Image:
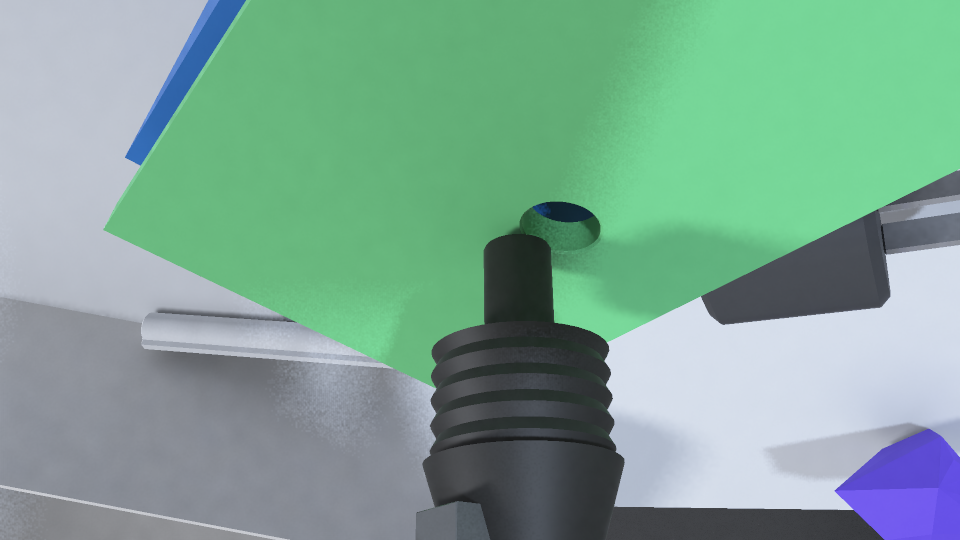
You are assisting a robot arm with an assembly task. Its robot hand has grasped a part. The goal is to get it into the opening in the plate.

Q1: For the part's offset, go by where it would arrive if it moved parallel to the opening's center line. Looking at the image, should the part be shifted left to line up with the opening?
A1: No
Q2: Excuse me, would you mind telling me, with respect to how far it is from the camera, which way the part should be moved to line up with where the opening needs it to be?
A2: Nearer the camera
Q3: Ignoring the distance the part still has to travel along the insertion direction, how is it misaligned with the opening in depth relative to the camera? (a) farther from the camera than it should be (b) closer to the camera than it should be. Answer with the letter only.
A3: a
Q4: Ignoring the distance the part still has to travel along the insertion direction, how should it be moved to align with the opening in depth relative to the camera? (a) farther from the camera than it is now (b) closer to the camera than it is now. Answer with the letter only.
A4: b
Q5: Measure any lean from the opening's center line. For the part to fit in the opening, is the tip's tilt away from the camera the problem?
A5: No
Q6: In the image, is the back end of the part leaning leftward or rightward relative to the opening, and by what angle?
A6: Rightward, 10°
